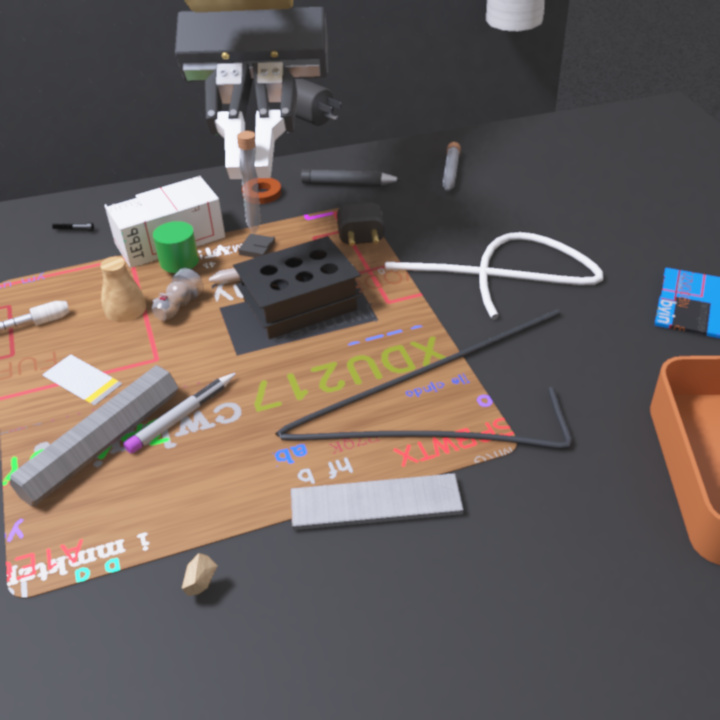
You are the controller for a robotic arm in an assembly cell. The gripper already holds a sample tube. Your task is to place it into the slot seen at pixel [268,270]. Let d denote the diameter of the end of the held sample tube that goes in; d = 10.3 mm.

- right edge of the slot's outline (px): [278, 269]
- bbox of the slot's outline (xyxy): [259, 264, 278, 275]
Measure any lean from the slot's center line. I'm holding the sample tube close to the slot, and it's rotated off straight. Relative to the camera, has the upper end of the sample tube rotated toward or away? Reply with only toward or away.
away
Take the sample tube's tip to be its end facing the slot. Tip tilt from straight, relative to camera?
3° toward the camera.
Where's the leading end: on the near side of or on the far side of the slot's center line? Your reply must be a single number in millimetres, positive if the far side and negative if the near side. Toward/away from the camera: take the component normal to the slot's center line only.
+8.3
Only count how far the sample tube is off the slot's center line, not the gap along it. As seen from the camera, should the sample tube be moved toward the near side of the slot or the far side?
near
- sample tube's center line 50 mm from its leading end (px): [248, 168]
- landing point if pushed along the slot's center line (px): [259, 264]
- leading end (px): [254, 233]
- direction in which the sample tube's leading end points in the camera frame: [0.00, 0.77, 0.63]
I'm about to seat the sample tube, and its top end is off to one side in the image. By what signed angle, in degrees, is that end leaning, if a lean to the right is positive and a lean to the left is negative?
3°
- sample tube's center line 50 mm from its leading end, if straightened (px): [245, 170]
